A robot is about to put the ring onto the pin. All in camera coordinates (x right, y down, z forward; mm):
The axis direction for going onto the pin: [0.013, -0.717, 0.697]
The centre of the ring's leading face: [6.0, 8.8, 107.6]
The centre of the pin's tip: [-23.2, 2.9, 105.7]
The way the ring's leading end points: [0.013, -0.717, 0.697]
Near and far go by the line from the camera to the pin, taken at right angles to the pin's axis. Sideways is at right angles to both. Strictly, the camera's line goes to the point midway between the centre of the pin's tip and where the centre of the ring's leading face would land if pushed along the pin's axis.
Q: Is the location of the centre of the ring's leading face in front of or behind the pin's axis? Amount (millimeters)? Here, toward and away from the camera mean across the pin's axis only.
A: behind, 1.9 mm

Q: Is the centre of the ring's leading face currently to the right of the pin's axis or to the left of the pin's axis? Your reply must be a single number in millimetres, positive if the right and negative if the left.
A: 29.7

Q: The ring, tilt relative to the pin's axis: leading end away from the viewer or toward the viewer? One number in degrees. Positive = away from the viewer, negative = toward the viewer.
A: 0
